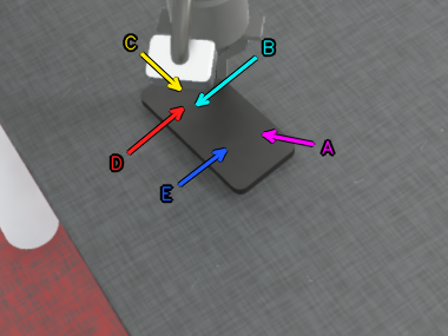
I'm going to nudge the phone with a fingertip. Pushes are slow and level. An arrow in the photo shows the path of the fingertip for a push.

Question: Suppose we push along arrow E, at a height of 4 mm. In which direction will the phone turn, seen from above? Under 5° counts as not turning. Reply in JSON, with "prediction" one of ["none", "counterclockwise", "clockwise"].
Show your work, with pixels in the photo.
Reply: The push goes from (180, 184) to (224, 150).
In the photo, it goes mostly right.
The center of mass is at (216, 122).
The push's line passes below the center of mass.
Pushing right, below the center of mass, turns it counterclockwise.
Answer: {"prediction": "counterclockwise"}
